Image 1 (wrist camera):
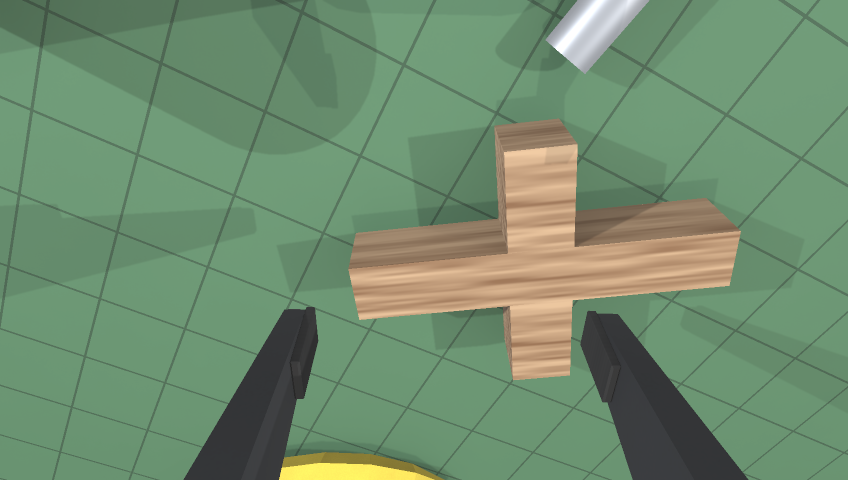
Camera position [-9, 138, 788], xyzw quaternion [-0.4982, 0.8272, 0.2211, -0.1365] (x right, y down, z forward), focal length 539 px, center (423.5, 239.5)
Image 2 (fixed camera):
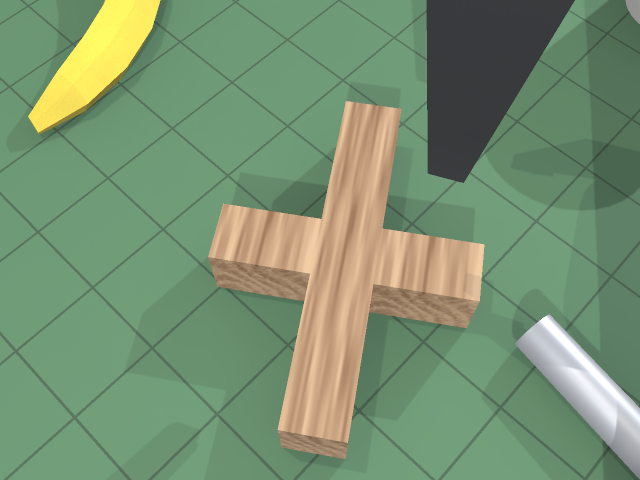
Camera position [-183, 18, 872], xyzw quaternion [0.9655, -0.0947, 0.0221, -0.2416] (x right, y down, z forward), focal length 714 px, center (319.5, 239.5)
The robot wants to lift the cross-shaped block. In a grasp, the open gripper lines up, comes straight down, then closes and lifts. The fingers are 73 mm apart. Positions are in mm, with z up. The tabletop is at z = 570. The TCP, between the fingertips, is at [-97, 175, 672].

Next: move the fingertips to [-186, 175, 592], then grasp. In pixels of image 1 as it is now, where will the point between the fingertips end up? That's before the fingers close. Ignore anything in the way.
[525, 347]

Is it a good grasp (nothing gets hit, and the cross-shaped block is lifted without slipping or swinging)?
Yes.

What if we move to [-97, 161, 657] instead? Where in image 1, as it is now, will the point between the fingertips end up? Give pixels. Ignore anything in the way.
[489, 273]

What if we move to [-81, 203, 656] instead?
[341, 288]

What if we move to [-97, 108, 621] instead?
[625, 149]

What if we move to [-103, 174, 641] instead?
[458, 275]
